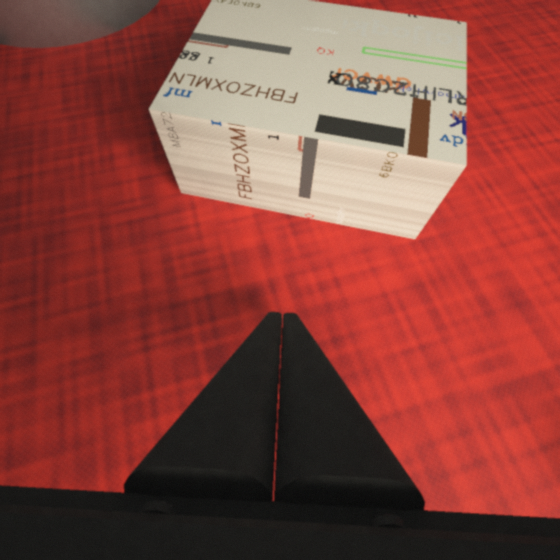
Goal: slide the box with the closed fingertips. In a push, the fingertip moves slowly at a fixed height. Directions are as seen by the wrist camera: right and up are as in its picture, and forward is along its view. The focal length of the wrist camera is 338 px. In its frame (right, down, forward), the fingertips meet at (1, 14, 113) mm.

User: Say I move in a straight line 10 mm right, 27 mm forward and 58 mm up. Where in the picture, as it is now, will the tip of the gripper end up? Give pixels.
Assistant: (306, 173)

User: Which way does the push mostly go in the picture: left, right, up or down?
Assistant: up

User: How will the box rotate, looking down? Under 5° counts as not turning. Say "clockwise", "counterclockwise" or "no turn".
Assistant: no turn
